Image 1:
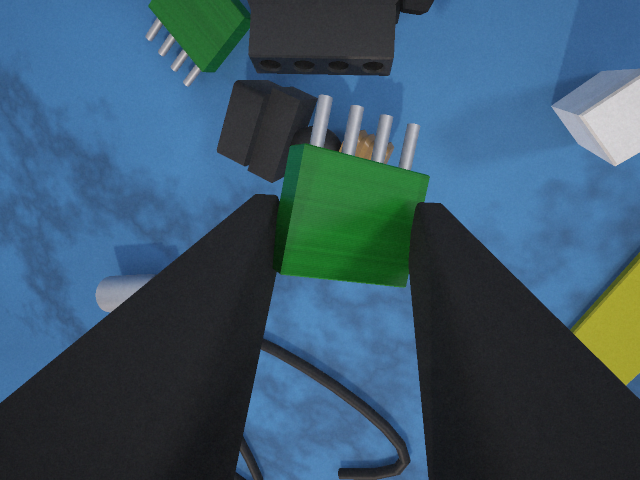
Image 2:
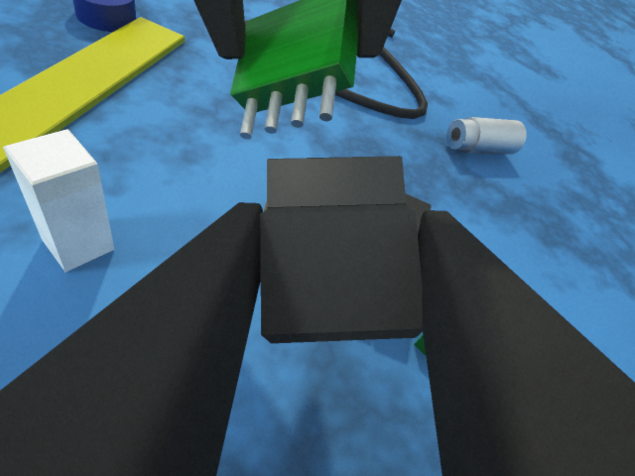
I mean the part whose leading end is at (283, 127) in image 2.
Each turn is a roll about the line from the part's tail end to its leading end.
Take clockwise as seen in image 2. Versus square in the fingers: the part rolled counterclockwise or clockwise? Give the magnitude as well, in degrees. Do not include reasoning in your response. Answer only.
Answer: 28° counterclockwise

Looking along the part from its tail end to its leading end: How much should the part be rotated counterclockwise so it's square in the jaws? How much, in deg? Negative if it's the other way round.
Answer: 28
